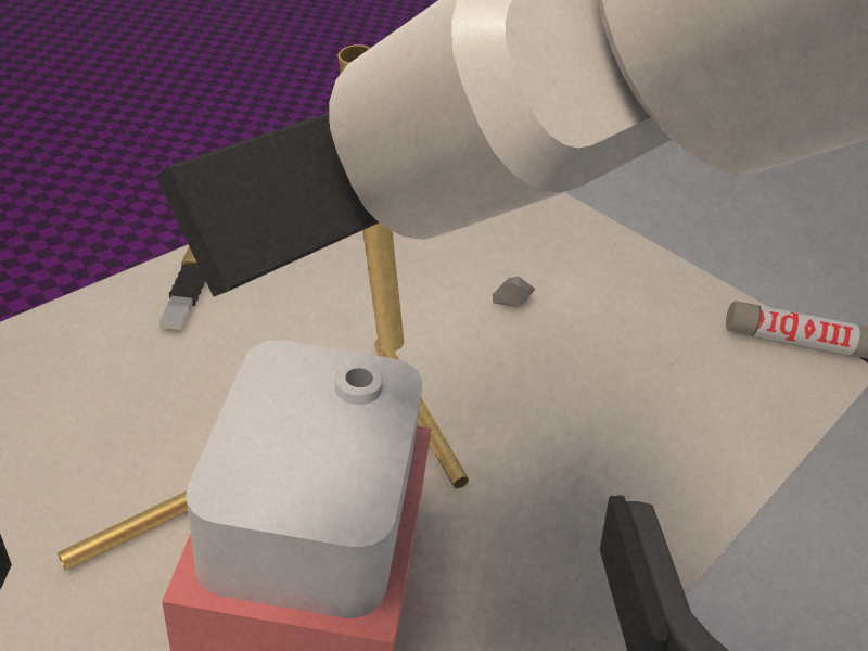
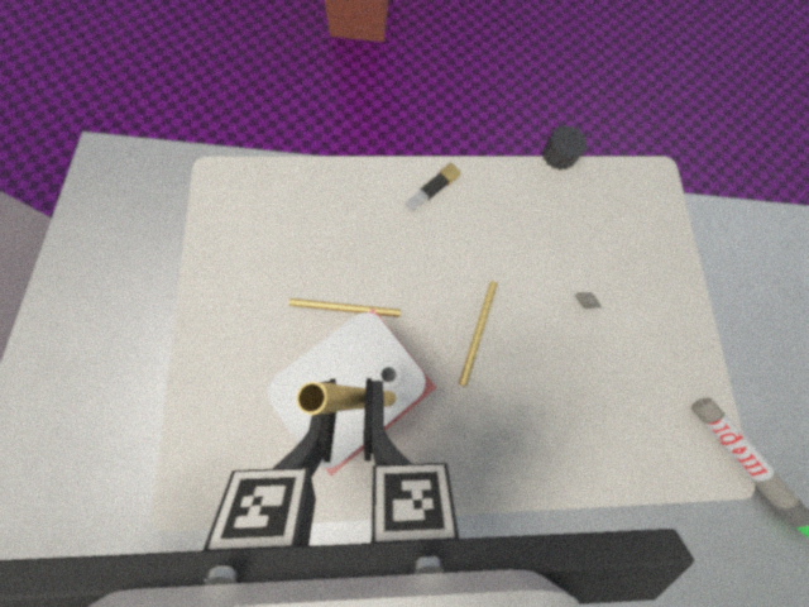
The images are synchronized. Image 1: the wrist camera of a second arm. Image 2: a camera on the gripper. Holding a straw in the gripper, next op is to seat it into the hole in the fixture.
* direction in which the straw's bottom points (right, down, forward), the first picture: [0.04, 0.67, 0.74]
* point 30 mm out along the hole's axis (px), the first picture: (365, 297)
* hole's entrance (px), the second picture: (388, 374)
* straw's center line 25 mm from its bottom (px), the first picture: (383, 276)

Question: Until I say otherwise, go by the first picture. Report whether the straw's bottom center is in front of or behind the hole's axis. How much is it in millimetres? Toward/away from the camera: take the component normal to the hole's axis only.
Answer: 8.3 mm in front
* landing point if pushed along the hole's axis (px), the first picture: (385, 400)
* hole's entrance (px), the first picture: (359, 377)
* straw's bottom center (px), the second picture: (388, 398)

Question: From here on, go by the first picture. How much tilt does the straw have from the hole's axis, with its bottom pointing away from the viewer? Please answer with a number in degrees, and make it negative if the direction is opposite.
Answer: +8
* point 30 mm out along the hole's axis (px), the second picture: (389, 370)
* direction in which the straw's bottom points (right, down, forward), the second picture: [0.15, 0.25, 0.96]
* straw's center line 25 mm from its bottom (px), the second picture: (375, 398)

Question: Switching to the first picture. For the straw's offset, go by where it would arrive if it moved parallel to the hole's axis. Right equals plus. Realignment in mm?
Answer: -8.0 mm
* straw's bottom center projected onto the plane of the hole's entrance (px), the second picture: (388, 398)

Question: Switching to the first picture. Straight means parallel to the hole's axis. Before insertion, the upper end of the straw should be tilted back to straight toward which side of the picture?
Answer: Right

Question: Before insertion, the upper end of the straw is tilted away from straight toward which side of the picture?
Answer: Left
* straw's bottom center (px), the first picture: (391, 342)

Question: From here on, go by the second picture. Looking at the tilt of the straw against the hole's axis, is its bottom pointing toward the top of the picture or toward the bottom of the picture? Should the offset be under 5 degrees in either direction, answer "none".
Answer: none

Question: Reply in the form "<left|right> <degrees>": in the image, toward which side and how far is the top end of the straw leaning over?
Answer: left 12

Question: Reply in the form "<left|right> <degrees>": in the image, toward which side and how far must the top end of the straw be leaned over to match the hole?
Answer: right 12
